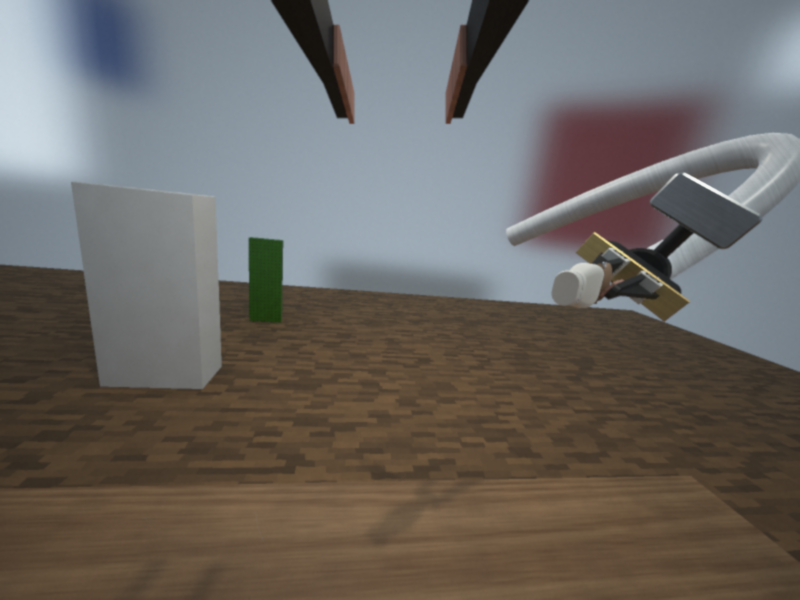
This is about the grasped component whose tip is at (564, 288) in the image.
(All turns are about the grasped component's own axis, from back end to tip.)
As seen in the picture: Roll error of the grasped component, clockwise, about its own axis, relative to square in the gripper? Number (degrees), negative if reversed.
-29.5
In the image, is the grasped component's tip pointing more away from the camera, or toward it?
toward
